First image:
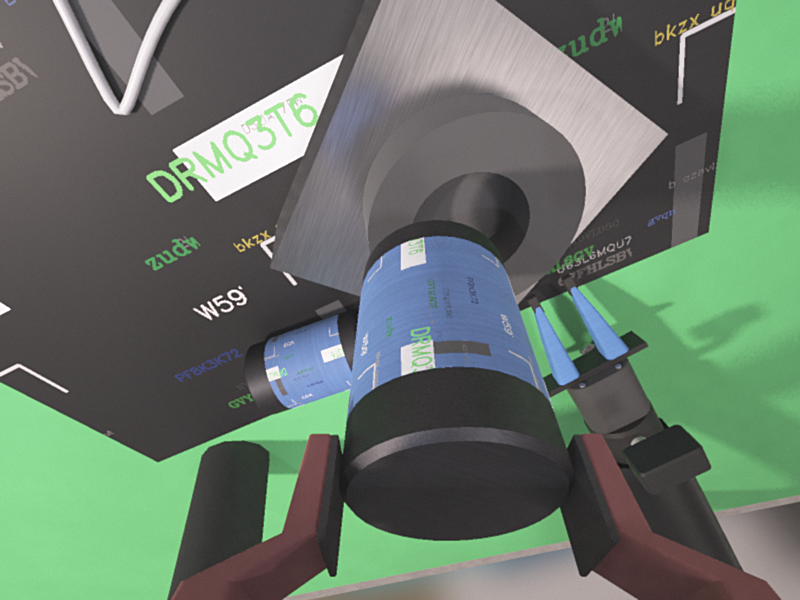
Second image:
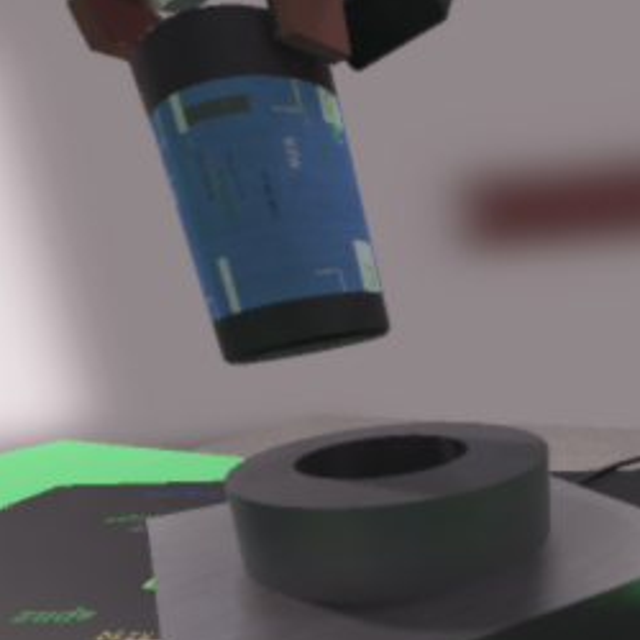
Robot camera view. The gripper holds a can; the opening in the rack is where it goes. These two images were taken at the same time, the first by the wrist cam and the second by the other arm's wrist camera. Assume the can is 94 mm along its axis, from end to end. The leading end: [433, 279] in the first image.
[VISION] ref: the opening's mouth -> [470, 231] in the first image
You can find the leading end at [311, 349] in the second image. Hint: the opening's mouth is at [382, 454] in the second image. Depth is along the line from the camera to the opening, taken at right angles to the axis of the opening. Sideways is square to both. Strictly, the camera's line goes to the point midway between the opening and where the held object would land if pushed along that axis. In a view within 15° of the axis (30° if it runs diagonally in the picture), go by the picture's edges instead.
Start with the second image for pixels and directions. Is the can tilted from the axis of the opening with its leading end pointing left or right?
Right
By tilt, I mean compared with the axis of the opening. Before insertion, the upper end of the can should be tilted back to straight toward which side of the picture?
Right
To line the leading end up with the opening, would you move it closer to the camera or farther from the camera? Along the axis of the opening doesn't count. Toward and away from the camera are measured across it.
Closer
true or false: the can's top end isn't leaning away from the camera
false
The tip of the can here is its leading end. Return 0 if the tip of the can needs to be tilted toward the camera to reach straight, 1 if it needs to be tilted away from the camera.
1
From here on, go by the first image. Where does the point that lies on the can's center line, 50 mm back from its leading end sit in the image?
[442, 368]
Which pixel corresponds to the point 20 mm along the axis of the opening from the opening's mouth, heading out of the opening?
[482, 252]
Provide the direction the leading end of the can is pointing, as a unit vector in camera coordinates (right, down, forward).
[0.00, -0.64, 0.76]
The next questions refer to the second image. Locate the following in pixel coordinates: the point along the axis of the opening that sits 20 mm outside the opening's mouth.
[375, 399]
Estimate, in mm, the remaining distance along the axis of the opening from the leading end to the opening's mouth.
37 mm
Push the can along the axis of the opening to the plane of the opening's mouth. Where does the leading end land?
[327, 448]
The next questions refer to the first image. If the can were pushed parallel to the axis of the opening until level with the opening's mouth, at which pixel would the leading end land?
[417, 235]
